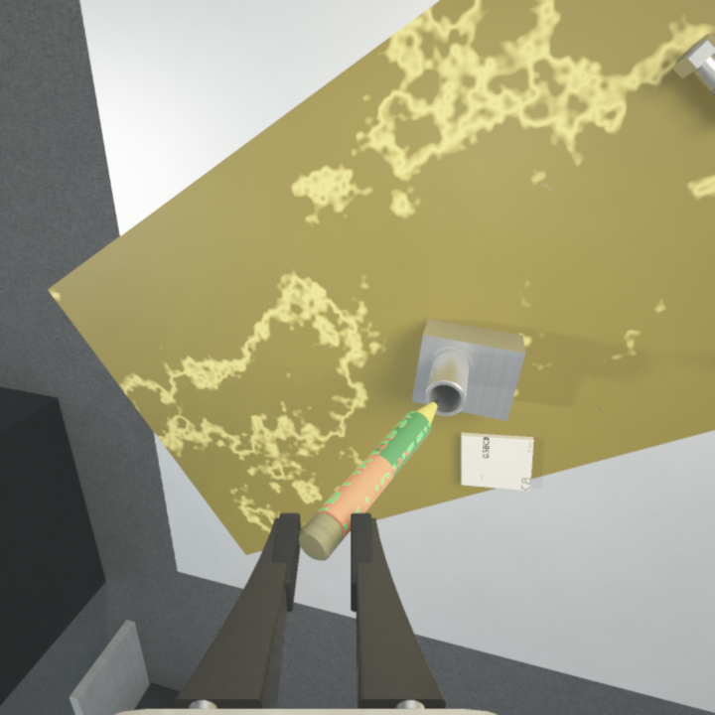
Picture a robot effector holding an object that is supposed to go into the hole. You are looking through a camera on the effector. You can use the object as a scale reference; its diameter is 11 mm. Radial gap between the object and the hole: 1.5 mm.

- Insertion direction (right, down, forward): [0.26, -0.41, 0.87]
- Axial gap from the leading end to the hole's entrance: 9.2 mm
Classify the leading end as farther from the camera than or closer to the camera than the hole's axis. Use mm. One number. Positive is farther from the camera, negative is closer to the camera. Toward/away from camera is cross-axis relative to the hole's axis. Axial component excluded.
-4.1
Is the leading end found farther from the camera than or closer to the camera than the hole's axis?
Closer
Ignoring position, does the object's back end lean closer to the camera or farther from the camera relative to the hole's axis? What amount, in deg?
Farther, 3.4 degrees
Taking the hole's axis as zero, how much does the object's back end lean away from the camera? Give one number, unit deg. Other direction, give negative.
3.4
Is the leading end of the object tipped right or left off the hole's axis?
Right
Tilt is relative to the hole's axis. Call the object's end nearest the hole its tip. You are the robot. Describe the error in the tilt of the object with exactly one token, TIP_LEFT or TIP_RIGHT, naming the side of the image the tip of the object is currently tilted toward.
TIP_RIGHT
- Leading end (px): [438, 400]
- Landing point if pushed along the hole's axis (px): [440, 389]
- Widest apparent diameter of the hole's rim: 33 px
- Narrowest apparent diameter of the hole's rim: 28 px
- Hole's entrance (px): [444, 398]
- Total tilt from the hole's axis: 17.2 degrees
